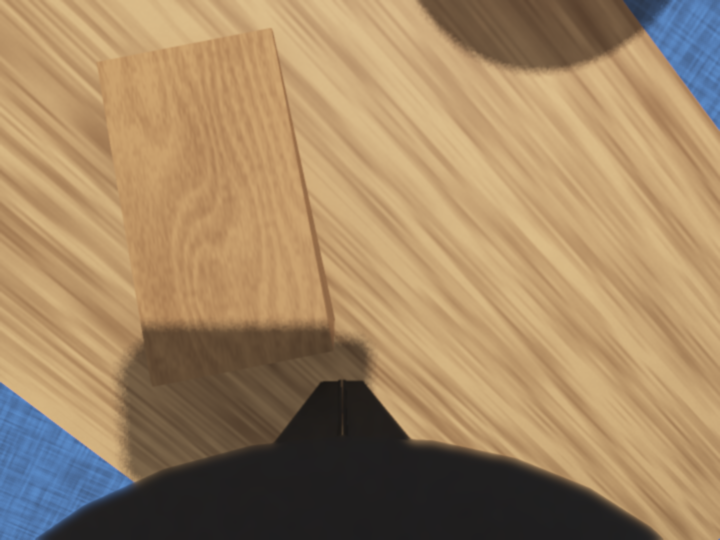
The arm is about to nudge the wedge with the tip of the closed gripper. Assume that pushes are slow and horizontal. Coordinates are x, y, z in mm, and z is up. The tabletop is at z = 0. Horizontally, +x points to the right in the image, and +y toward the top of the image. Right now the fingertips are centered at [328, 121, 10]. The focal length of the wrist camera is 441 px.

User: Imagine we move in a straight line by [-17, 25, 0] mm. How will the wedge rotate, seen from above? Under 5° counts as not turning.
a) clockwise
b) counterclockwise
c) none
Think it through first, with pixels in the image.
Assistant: The push goes from [342, 386] to [283, 308].
In the image, it goes mostly up.
The center of mass is at [229, 242].
The push's line passes through the center of mass.
Pushing up, through the center of mass, slides it with almost no turn.
Answer: c

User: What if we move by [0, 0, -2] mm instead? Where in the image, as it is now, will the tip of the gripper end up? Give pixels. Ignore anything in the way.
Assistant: [342, 383]
